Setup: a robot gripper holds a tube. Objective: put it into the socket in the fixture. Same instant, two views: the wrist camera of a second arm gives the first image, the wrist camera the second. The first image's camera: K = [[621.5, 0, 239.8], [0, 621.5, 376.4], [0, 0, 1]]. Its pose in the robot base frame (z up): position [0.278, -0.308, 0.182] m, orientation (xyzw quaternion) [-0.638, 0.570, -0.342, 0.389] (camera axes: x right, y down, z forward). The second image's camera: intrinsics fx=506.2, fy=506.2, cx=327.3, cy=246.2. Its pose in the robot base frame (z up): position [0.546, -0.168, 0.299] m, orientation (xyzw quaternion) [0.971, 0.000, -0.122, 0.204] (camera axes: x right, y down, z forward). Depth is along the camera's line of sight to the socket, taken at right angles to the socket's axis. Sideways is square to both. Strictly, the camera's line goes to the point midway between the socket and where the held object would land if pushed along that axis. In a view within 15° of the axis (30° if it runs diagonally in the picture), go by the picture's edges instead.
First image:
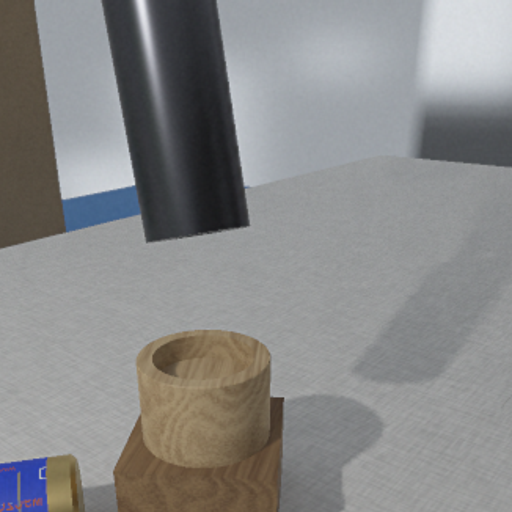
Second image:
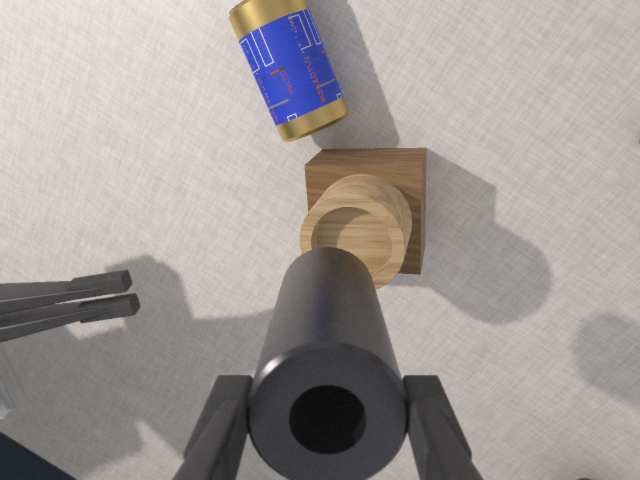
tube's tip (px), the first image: (198, 234)
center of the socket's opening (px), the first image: (203, 355)
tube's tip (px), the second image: (327, 292)
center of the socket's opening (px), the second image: (350, 246)
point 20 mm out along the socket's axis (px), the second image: (342, 263)
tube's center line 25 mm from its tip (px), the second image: (327, 314)
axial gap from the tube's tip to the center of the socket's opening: 48.4 mm
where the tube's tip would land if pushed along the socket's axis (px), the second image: (351, 245)
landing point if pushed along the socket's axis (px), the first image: (203, 355)

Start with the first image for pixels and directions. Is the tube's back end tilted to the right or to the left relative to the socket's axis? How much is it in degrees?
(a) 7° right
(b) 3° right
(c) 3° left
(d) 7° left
d

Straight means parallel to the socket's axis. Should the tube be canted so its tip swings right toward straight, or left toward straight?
Left

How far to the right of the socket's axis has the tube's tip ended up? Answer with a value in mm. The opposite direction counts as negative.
-0.2

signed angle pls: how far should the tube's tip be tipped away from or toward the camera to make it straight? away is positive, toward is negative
+16°

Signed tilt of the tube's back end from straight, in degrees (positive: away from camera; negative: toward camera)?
+16°
